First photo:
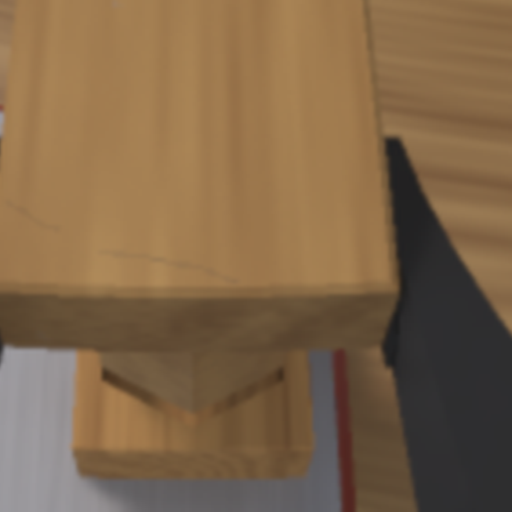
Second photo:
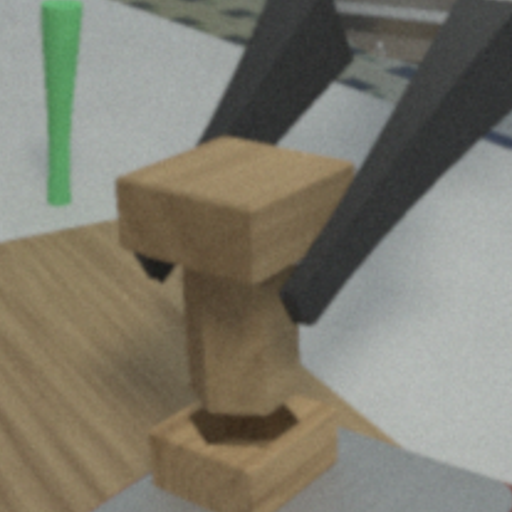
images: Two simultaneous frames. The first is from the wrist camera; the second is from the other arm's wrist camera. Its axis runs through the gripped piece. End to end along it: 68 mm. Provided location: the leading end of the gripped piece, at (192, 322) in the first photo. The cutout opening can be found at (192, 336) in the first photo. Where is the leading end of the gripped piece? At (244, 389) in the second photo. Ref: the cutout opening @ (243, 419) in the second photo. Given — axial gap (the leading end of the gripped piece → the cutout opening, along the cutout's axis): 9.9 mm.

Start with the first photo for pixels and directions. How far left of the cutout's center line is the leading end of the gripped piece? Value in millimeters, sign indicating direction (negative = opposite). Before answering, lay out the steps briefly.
Leading end at (192, 322), cutout at (192, 336)
Gap along the axis ≈ 9.9 mm
Pushed straight in, it lands at (192, 342)
Its miss has a component of 0.2 px left
Scale that way ≈ 5.99 px/mm
Offset = 0.2 / 5.99 = 0.0 mm
So: 0.0
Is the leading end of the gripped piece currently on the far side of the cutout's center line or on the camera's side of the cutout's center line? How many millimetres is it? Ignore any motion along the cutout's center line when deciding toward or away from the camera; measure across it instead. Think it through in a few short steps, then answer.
The first photo: leading end at (192, 322), cutout at (192, 336)
The second photo: leading end at (244, 389), cutout at (243, 419)
Let g be the gap along the axis, d the offset away from the first photo's camera, and s the offset to the right in the first photo
s ≈ 0.0 mm
In the first photo it looks 2.4 mm out along the axis: 0.36 g + 0.93 d = 2.4
In the second photo it looks 9.0 mm out along the axis: 0.86 g - 0.4 d + 0.33 s = 9.0
Solving: g = 9.9 mm, d = -1.2 mm
So: Camera's side, 1.2 mm
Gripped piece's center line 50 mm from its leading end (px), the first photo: (192, 191)
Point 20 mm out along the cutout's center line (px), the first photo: (192, 293)
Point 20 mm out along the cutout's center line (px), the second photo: (240, 360)
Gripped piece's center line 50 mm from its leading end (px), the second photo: (237, 231)
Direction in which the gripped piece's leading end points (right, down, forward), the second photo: [0.00, 0.93, 0.36]
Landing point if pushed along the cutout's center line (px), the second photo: (246, 417)
